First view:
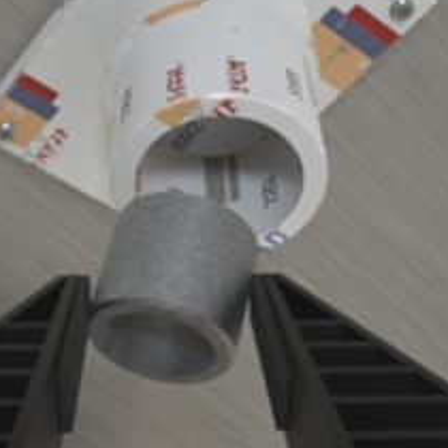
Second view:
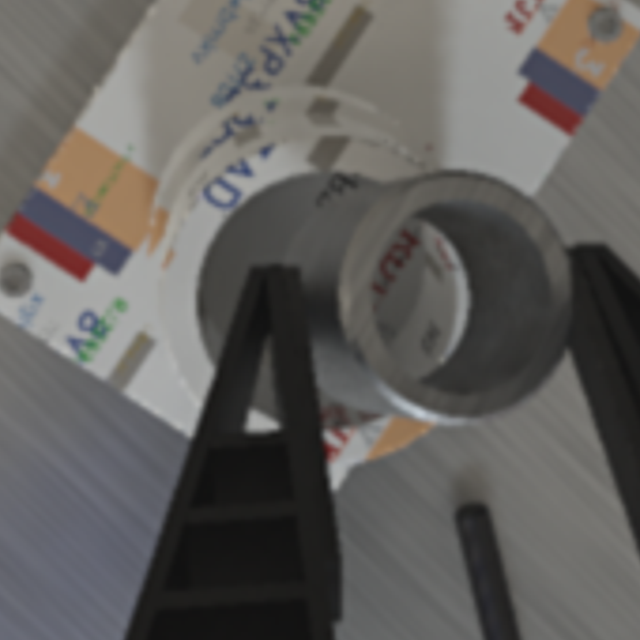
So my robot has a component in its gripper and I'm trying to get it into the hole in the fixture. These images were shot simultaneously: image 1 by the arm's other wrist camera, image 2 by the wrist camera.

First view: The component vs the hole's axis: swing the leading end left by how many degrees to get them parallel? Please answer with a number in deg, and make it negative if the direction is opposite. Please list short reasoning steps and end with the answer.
Leading end at (187, 239)
20 mm back along its center line: (161, 333)
If it were straight, that would be at (190, 323)
The difference has a component of 30.3 px left
At about 6.11 px/mm, that's 30.3 / 6.11 = 5.0 mm
Its rear end leans asin(5.0 / 20) = 14° that way, so its leading end points right
=> 14
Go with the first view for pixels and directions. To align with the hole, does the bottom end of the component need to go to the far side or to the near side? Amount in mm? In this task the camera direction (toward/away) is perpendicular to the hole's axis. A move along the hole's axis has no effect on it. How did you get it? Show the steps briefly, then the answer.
Leading end at (187, 239), hole at (219, 184)
Gap along the axis ≈ 11.9 mm
Pushed straight in, it lands at (185, 194)
Its miss has a component of 8.0 px to the far side
Scale that way ≈ 4.16 px/mm
Offset = 8.0 / 4.16 = 1.9 mm
=> Near side, 1.9 mm
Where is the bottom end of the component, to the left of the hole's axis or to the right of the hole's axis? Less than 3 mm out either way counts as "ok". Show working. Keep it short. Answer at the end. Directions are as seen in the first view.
Leading end at (187, 239), hole at (219, 184)
Gap along the axis ≈ 11.9 mm
Pushed straight in, it lands at (185, 194)
Its miss has a component of 33.6 px left
Scale that way ≈ 5.45 px/mm
Offset = 33.6 / 5.45 = 6.2 mm
=> Left
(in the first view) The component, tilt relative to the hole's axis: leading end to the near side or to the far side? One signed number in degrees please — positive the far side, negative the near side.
-9
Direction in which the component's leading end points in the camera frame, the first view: [0.23, -0.80, 0.56]
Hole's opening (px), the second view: (326, 301)
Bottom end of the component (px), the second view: (387, 297)
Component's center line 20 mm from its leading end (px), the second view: (453, 296)
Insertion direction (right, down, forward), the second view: [-0.03, -0.04, 1.00]
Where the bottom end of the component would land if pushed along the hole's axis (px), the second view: (376, 278)
